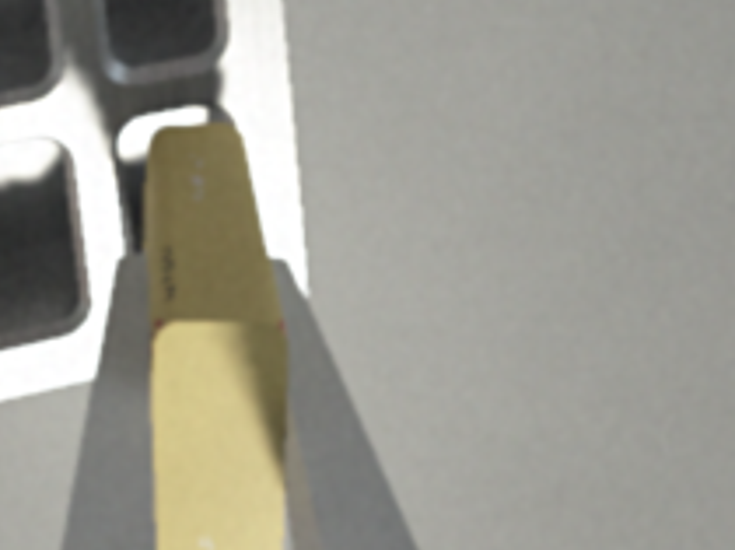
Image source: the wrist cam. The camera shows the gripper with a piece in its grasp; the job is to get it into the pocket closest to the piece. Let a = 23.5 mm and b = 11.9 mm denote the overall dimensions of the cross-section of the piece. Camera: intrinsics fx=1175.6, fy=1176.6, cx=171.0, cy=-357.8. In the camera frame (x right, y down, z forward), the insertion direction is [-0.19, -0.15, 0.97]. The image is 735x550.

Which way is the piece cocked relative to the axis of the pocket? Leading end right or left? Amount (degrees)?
Right, 7°

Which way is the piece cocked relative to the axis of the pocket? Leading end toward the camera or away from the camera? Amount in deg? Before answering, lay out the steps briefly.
If it were straight, the piece would be seen about 37° from end-on
It's seen about 29° from end-on
Its back end leans 37 - 29 = 8° toward the camera, so its leading end points away from the camera
So: Away, 8°

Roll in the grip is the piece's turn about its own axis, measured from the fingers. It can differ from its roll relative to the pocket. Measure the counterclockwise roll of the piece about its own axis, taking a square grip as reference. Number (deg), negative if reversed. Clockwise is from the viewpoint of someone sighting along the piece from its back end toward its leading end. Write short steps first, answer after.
Across its leading end, its midline runs from (145, 218) to (244, 219)
Square in the fingers, that would run from (145, 218) to (244, 219)
So it's rolled about 0°
So: 0

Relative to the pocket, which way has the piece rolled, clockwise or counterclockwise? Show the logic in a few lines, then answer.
Across its leading end, its midline runs from (145, 218) to (244, 219)
Matched to the pocket, that would run from (145, 224) to (243, 212)
So it's rolled about 8° clockwise
So: Clockwise

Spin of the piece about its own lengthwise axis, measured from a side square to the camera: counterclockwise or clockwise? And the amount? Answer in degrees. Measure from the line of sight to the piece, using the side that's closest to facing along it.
Clockwise, 7°

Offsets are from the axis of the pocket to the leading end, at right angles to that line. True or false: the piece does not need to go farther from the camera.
False

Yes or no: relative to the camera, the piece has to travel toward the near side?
No

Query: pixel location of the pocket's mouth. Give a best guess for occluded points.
(183, 211)

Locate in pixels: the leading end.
(194, 218)

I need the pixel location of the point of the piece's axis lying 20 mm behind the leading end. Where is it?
(205, 323)

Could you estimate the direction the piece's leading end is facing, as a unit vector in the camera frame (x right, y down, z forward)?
[-0.03, -0.05, 1.00]

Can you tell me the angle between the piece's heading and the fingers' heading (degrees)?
0°

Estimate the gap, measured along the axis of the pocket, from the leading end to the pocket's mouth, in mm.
6.0 mm

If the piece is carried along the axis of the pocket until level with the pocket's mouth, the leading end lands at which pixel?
(184, 188)
